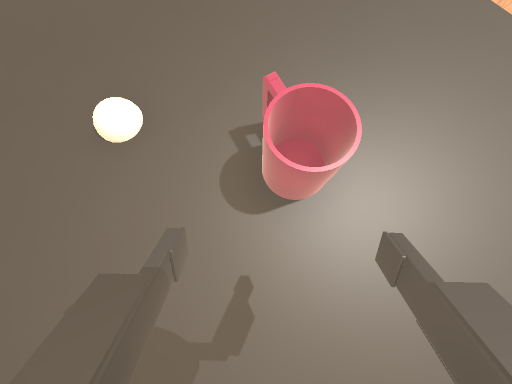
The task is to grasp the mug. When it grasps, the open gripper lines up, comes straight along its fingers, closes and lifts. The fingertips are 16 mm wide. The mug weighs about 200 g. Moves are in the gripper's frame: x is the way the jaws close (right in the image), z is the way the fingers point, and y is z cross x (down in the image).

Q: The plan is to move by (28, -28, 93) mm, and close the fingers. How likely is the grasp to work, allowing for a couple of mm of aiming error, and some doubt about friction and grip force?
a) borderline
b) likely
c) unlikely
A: b

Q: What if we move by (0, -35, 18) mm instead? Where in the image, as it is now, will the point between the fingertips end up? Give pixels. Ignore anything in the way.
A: (283, 156)

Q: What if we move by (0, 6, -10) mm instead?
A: (282, 270)

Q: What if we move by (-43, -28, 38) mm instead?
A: (199, 156)

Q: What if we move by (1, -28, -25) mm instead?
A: (295, 220)

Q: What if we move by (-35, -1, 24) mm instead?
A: (214, 211)

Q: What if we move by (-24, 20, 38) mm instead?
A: (237, 230)

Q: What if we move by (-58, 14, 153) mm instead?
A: (215, 160)

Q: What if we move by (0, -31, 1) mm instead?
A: (286, 178)
